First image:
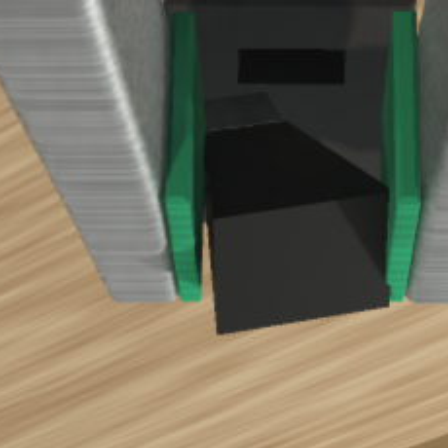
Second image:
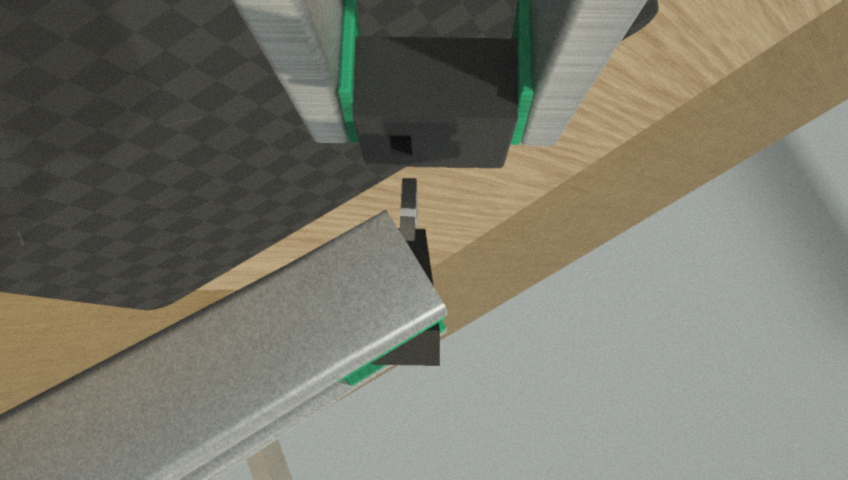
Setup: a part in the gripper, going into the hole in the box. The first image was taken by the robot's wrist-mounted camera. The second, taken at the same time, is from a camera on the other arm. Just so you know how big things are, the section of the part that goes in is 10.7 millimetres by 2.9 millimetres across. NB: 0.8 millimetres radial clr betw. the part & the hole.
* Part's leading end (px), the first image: [219, 109]
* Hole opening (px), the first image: [291, 66]
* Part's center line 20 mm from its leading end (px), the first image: [267, 196]
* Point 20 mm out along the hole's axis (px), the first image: [290, 152]
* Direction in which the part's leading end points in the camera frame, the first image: [-0.25, -0.61, 0.75]
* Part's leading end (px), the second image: [410, 191]
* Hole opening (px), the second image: [400, 145]
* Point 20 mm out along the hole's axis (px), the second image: [397, 247]
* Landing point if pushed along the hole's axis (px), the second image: [411, 158]
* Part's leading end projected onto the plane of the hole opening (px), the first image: [221, 81]

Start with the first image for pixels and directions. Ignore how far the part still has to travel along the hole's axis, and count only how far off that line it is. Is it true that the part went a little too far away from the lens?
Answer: Yes

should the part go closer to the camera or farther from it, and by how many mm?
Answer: closer to the camera, 2.2 mm

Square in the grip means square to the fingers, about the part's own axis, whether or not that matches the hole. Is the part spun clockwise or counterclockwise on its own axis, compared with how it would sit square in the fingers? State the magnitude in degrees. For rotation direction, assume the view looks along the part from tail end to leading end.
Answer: 0°

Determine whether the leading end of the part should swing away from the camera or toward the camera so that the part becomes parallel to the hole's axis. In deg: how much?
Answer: 1° toward

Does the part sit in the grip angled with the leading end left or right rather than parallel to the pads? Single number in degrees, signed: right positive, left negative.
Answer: -16

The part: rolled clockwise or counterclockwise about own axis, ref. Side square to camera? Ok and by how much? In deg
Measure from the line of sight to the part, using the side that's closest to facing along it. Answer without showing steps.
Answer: 25° clockwise

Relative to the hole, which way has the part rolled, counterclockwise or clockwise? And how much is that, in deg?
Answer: 1° counterclockwise

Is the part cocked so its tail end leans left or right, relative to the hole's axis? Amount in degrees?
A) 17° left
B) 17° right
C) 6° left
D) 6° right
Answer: B

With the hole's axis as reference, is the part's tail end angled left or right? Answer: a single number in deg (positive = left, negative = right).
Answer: -17

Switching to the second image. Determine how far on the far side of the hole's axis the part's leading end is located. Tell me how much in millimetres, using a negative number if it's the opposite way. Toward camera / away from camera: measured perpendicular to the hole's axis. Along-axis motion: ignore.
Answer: +7.9
